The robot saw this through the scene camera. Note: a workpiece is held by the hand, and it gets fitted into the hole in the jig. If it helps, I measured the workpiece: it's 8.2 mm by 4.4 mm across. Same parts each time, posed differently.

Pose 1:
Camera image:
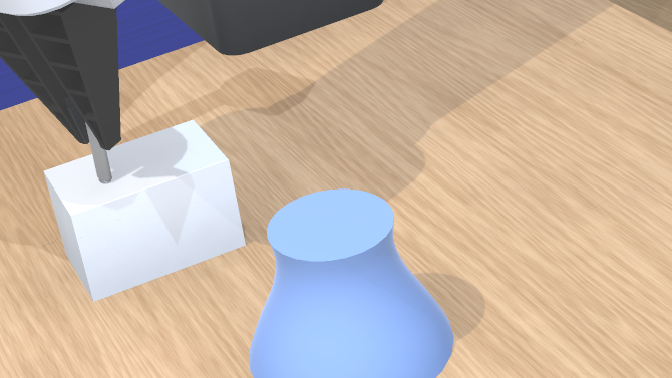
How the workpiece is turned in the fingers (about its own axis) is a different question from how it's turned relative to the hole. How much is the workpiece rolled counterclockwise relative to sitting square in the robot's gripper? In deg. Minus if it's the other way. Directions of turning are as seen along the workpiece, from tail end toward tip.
0
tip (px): (105, 178)
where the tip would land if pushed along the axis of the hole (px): (105, 180)

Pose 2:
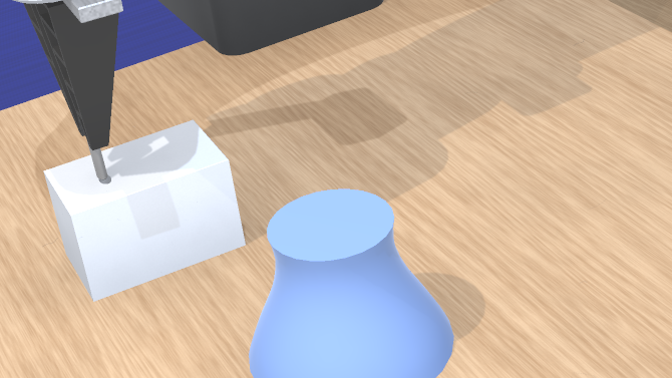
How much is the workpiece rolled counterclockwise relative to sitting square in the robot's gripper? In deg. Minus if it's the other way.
0
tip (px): (102, 176)
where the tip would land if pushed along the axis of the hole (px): (102, 177)

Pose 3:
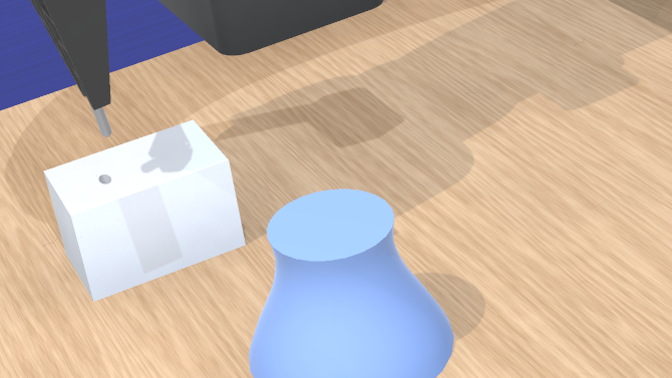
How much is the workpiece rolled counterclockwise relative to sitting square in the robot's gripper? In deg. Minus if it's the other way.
-8
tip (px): (106, 132)
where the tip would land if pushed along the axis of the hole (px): (118, 182)

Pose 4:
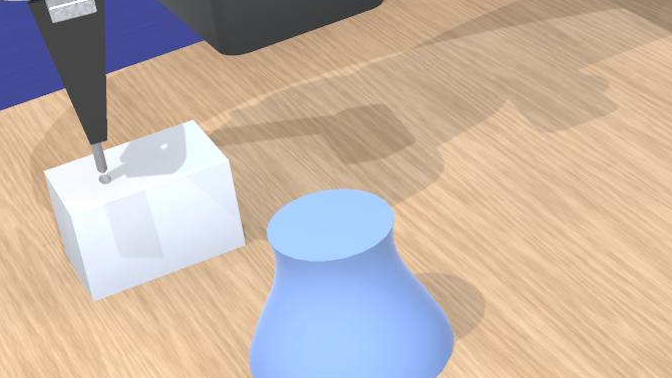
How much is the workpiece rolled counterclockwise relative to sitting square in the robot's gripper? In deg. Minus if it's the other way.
0
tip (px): (102, 168)
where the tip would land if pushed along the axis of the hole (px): (104, 179)

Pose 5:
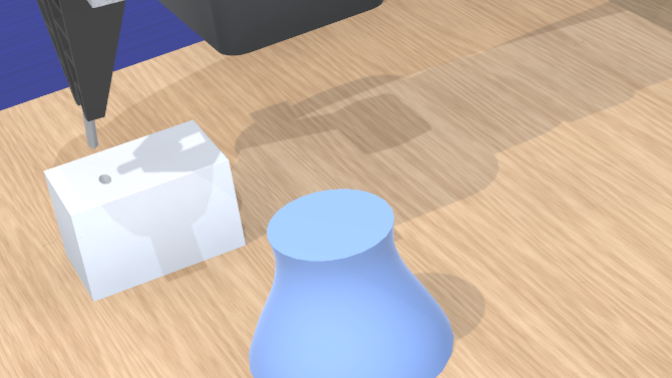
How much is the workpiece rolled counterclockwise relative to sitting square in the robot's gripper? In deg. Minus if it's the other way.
-7
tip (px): (92, 144)
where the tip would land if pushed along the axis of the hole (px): (102, 180)

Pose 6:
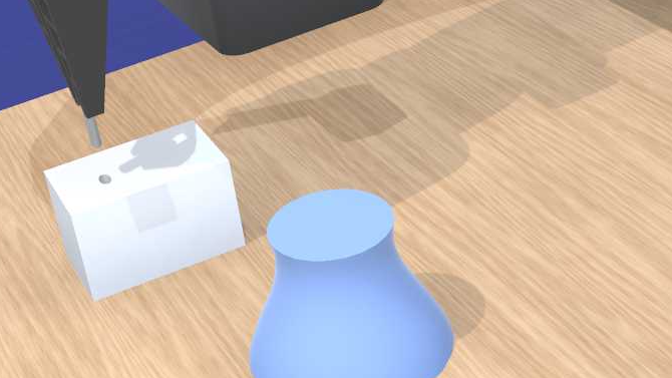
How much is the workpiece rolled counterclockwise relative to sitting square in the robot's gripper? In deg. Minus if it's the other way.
0
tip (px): (96, 144)
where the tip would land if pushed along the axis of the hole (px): (105, 179)

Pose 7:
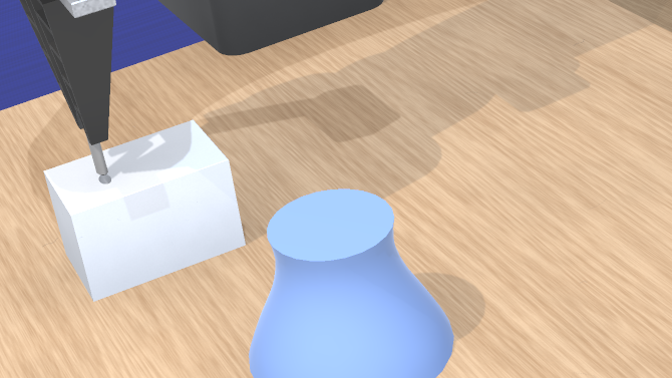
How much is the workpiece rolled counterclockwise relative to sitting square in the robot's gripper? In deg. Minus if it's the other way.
7
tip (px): (102, 173)
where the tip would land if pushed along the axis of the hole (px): (103, 177)

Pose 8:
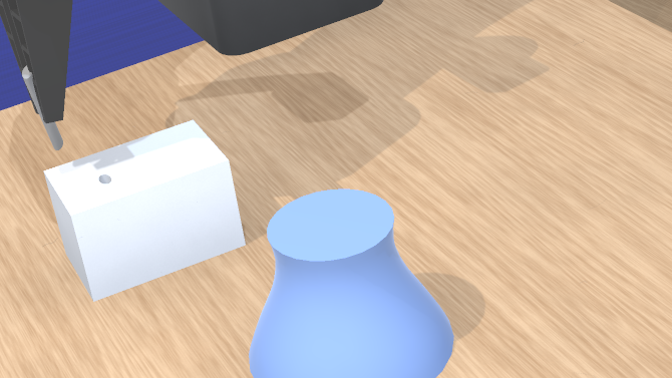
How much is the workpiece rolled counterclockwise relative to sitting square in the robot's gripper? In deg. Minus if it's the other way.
-24
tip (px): (58, 144)
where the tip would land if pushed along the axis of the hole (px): (64, 168)
